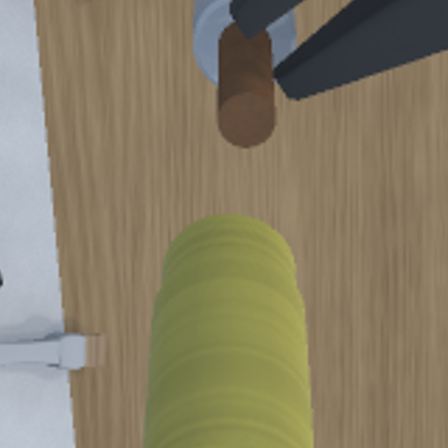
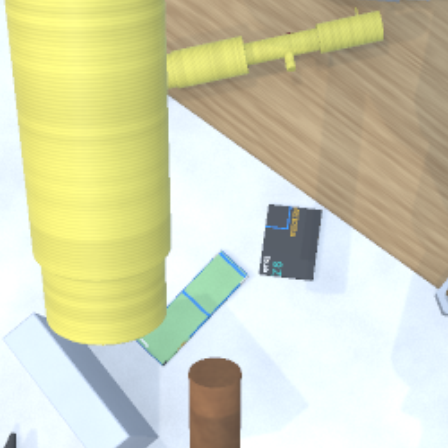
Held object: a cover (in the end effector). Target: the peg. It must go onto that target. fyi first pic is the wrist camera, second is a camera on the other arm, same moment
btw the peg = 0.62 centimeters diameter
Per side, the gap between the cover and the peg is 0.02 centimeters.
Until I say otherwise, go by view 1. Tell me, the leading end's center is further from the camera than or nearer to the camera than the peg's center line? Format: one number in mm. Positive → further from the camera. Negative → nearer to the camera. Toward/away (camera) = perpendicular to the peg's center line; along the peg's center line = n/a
17.9
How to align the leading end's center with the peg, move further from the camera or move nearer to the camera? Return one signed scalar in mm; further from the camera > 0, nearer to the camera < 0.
-17.9
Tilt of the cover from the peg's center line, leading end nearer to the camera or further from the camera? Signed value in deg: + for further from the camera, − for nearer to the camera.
0.0
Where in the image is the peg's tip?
[246, 120]
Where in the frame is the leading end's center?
[228, 272]
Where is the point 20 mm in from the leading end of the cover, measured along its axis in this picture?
[228, 375]
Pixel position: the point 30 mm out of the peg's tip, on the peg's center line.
[249, 274]
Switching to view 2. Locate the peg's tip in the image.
[215, 372]
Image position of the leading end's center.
[107, 313]
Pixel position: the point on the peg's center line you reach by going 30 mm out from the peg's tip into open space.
[215, 126]
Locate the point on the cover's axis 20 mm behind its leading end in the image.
[97, 166]
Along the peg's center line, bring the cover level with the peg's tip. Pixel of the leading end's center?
[107, 319]
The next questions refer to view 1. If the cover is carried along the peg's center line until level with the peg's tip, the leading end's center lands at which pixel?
[228, 268]
